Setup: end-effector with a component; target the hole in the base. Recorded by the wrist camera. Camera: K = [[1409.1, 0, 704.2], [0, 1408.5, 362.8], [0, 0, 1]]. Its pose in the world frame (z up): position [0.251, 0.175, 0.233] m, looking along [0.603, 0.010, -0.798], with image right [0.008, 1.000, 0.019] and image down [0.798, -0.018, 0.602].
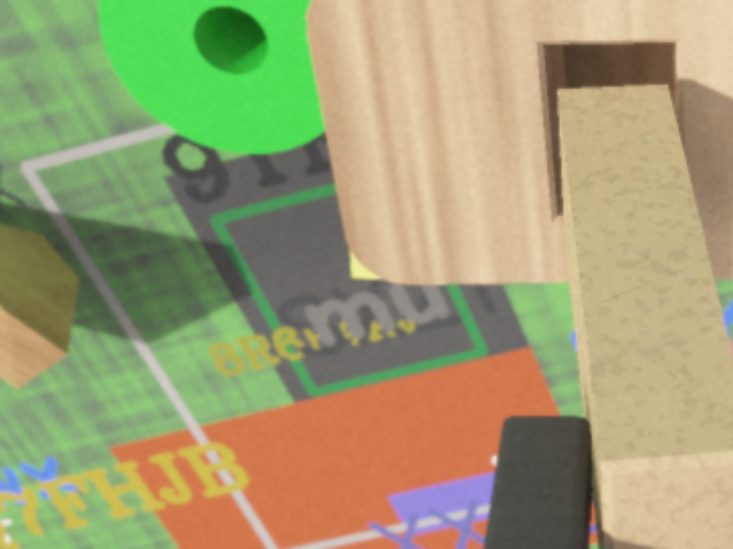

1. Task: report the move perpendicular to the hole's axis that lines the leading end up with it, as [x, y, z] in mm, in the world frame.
[-1.5, 0.0, 0.0]
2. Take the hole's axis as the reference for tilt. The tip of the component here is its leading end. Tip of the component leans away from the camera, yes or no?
No
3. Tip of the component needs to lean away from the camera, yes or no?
Yes
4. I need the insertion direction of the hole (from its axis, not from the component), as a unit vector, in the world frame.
[0.00, 0.00, -1.00]
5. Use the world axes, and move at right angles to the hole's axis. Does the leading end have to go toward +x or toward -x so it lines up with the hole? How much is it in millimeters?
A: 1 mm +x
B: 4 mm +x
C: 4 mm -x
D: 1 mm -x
D
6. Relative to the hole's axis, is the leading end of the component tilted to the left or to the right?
left
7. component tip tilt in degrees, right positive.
-7
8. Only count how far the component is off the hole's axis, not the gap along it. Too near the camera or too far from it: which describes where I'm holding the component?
Too far from it.
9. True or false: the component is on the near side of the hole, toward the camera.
False
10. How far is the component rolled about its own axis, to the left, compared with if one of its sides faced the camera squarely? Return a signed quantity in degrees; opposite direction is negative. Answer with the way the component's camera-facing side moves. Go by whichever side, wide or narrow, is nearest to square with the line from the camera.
-7
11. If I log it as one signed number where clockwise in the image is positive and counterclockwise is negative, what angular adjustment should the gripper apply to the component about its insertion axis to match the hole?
-2°
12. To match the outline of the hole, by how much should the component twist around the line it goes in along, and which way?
Anticlockwise, 2°.
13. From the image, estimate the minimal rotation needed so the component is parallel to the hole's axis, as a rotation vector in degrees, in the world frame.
[7, -3, 0]
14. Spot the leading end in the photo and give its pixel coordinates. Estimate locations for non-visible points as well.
(613, 159)
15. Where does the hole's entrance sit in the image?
(614, 135)
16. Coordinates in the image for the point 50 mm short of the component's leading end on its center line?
(653, 400)
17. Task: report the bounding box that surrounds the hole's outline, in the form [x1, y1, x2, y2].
[542, 44, 680, 218]
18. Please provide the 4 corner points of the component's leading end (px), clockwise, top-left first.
(564, 91), (660, 87), (659, 221), (570, 227)
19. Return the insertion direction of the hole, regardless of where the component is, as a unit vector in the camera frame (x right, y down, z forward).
[-0.02, -0.60, 0.80]
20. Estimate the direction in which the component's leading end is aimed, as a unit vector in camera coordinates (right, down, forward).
[-0.14, -0.64, 0.76]
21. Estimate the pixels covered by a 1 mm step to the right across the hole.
7.2
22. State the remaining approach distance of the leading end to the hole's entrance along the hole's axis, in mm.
4 mm
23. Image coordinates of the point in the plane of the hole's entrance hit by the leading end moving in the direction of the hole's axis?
(614, 144)
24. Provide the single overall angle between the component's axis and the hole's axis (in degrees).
7°
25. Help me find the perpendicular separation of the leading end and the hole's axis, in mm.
1 mm
